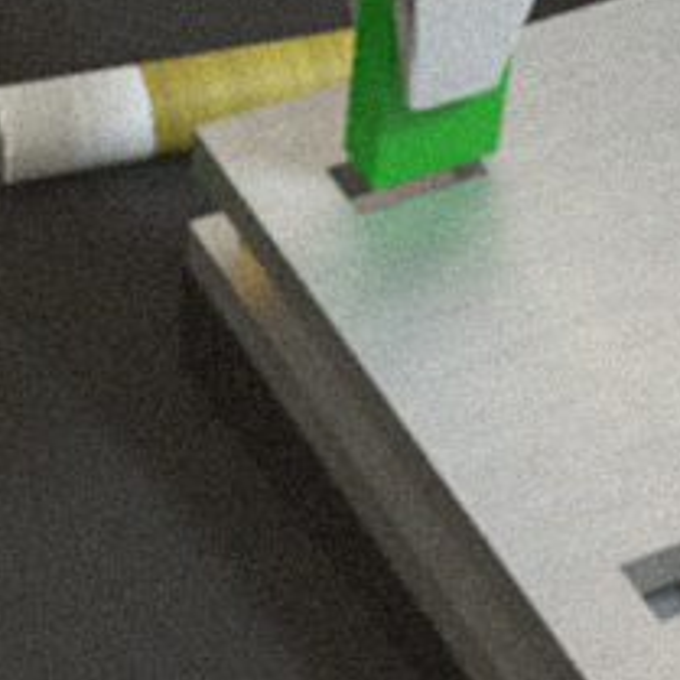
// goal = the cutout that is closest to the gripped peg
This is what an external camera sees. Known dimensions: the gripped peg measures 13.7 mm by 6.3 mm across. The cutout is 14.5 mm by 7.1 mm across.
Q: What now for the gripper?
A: Shift the gripped peg 1.1 mm to the left and 1.4 mm toward the viewer. Then slide it straight in.
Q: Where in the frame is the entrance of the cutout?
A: (407, 170)
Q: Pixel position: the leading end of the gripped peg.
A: (420, 152)
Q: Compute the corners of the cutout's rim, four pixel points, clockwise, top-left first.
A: (324, 168), (454, 127), (490, 172), (358, 215)
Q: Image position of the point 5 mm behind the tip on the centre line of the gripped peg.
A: (424, 115)
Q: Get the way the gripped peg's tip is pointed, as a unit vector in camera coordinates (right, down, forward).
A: [-0.07, 0.69, 0.72]
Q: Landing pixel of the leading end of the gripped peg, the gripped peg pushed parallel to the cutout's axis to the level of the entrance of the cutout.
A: (419, 162)
